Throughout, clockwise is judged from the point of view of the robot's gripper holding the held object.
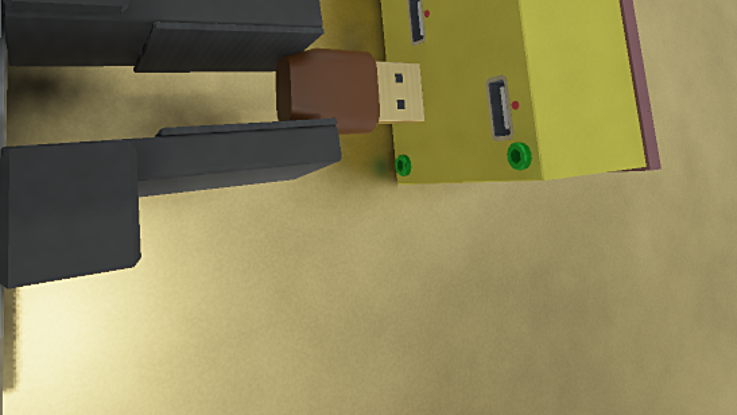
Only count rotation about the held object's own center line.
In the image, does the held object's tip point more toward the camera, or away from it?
Away

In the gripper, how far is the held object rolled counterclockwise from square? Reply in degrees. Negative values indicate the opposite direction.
-6

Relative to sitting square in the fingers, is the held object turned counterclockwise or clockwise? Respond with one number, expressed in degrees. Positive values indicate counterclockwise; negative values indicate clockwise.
-6
